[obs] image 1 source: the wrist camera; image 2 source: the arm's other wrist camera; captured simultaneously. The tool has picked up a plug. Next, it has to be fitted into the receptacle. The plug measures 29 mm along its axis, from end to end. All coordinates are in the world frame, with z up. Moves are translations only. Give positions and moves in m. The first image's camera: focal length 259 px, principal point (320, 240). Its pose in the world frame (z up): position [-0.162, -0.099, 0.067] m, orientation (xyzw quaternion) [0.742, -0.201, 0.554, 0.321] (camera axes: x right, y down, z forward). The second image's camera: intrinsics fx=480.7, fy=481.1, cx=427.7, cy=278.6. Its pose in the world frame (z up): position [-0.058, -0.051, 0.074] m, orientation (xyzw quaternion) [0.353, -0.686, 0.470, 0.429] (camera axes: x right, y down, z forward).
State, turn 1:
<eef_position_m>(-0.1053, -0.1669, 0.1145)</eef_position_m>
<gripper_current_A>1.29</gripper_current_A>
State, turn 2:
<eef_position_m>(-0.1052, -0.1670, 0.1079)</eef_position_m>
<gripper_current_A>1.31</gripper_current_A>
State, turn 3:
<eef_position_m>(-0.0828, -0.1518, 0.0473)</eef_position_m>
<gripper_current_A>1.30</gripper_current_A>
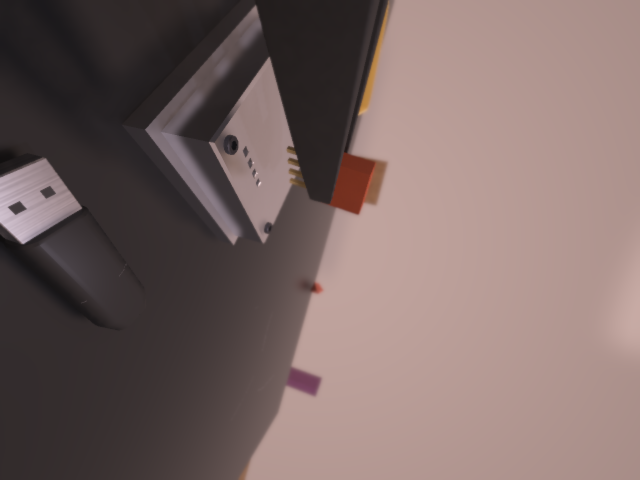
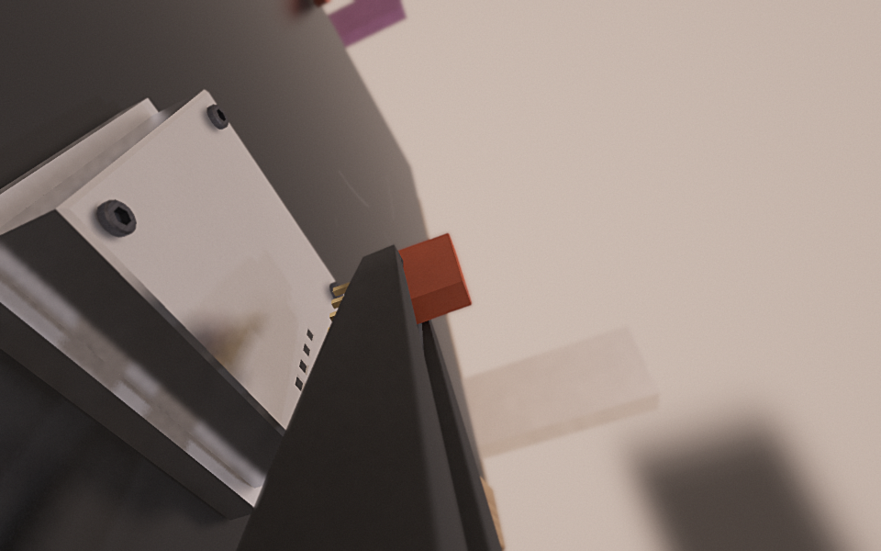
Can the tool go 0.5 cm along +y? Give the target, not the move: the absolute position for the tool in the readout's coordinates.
(-0.0828, -0.1468, 0.0473)

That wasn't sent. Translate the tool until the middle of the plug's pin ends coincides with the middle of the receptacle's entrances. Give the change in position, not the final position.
(-0.0078, 0.0008, -0.0102)
